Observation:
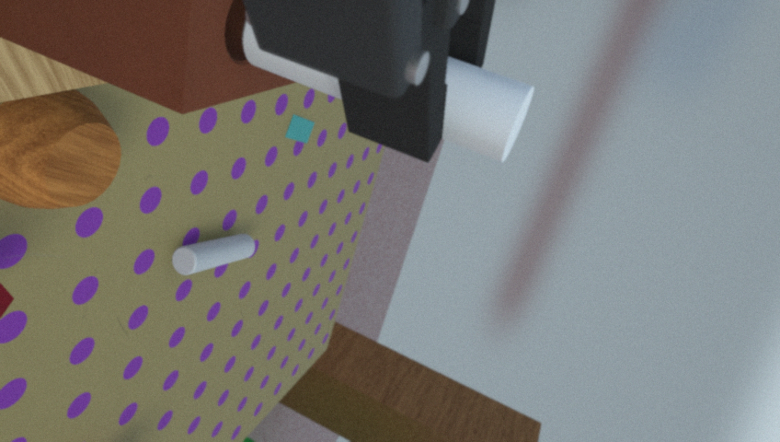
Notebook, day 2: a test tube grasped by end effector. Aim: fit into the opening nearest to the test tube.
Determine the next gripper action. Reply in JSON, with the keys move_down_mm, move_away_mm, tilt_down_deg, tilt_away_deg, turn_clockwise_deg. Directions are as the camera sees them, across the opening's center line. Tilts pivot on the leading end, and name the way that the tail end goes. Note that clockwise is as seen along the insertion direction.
{"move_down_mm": -0.3, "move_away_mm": -0.3, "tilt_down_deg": 0, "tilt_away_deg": 0, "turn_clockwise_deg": 0}
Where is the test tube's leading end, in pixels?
(261, 30)
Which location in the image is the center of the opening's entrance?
(250, 25)
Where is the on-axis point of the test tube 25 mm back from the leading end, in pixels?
(352, 63)
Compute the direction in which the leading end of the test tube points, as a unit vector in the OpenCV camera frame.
[-0.89, -0.39, 0.24]
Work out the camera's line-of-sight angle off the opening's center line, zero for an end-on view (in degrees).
57 deg
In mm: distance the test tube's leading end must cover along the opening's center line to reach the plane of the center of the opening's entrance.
3 mm
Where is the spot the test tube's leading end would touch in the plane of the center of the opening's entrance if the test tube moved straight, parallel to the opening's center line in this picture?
(251, 26)
